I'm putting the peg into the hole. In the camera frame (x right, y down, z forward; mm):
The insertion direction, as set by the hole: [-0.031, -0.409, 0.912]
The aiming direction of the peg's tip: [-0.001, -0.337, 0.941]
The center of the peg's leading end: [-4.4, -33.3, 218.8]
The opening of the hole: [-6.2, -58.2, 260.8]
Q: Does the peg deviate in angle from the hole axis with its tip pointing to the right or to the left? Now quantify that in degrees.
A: Right, 2°

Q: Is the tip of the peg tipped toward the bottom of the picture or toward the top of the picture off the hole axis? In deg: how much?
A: Down, 4°

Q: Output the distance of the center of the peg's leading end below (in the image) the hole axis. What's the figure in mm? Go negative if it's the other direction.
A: 5
